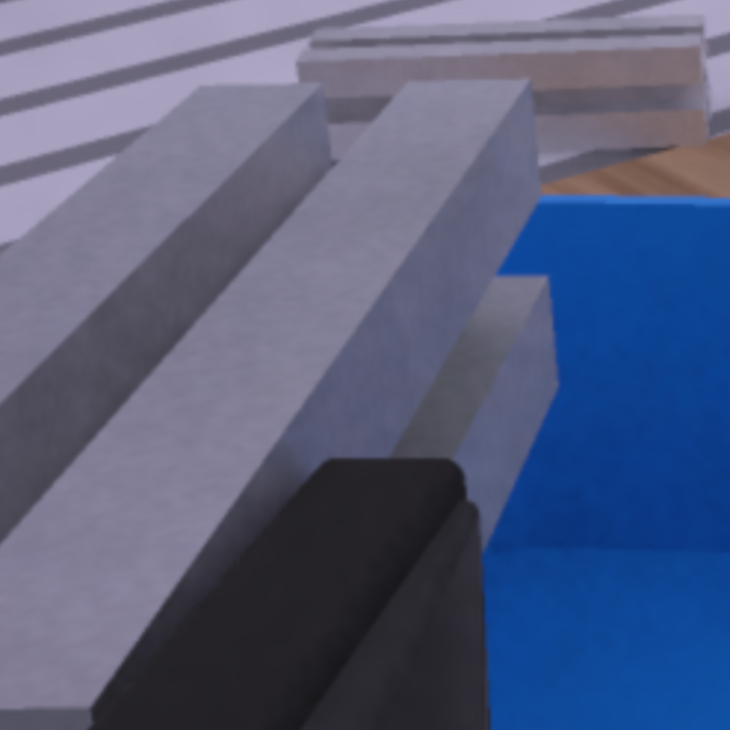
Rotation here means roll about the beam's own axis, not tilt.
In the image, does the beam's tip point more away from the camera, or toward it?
away
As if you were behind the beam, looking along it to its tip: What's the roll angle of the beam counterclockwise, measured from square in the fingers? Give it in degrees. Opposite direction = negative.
1.3
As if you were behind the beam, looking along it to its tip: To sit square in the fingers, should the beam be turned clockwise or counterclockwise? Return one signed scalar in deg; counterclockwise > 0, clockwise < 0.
-1.3
